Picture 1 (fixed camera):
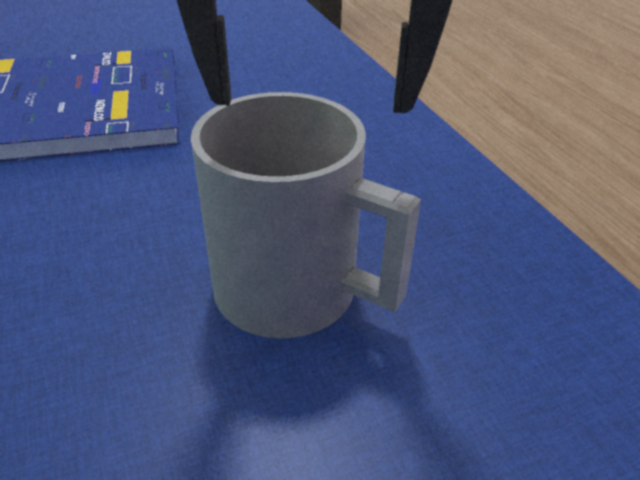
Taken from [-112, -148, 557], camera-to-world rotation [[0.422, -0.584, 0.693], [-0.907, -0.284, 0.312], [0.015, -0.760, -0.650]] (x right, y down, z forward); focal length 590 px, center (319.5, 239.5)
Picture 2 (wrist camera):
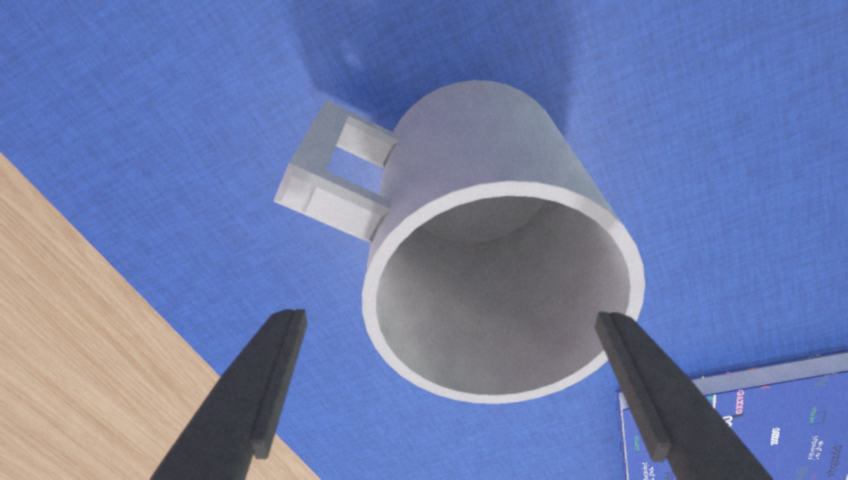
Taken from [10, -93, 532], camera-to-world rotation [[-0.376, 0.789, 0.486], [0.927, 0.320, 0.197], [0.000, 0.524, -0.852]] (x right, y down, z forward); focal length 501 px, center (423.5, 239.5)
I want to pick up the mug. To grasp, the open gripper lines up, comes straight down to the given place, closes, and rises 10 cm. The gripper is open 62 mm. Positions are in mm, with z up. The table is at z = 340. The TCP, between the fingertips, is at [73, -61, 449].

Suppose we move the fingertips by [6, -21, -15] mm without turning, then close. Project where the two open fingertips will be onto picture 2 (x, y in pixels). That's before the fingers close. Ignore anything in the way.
[224, 269] and [486, 271]

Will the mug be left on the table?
Yes

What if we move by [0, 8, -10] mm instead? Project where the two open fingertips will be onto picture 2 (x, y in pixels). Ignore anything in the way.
[349, 299] and [613, 301]

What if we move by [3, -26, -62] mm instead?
[263, 170] and [461, 172]

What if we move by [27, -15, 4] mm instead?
[207, 394] and [479, 396]

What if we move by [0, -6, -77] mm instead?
[335, 164] and [516, 166]

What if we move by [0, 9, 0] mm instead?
[347, 328] and [631, 330]

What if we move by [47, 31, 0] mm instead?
[373, 473] and [600, 475]
